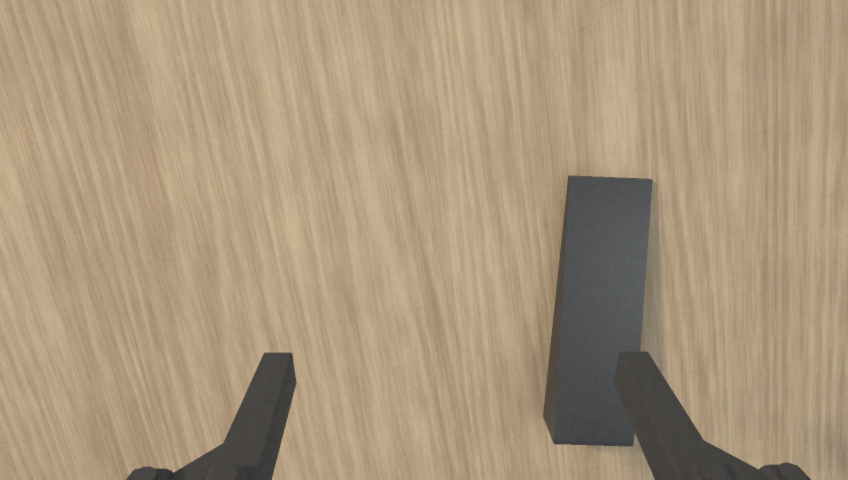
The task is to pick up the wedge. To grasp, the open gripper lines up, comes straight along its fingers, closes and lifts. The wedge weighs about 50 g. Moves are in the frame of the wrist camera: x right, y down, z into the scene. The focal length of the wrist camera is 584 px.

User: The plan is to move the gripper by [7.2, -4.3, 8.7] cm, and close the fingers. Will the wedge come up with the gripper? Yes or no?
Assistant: No
